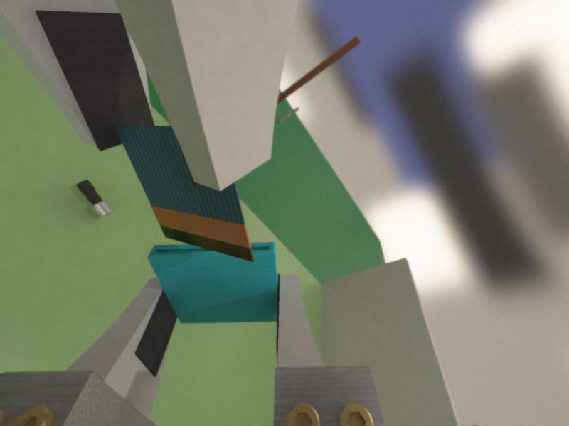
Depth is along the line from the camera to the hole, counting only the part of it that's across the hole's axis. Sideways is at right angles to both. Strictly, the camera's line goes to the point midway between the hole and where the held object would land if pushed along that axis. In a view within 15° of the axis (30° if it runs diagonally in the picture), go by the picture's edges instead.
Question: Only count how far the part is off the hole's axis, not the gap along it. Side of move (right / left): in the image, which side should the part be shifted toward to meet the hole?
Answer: Right

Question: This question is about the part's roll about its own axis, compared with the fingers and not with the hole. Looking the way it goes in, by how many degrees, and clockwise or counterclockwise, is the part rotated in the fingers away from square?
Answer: It's rotated 5° counterclockwise away from square.

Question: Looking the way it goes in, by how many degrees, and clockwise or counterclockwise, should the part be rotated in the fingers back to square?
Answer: It should be rotated 5° clockwise back to square.

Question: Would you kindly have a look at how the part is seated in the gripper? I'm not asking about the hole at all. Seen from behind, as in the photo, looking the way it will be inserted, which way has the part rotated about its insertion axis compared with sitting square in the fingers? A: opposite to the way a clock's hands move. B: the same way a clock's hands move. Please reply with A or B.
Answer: A

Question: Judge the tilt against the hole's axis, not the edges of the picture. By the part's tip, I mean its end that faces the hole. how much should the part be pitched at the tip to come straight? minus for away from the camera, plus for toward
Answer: -6°

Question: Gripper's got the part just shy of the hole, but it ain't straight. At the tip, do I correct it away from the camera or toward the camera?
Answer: Away

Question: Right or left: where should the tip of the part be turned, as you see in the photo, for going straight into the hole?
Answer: left

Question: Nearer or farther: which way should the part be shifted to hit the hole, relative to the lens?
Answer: Farther

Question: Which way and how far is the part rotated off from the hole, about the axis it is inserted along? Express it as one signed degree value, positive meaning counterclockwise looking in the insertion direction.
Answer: -27°

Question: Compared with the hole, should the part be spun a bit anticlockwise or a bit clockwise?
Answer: anticlockwise
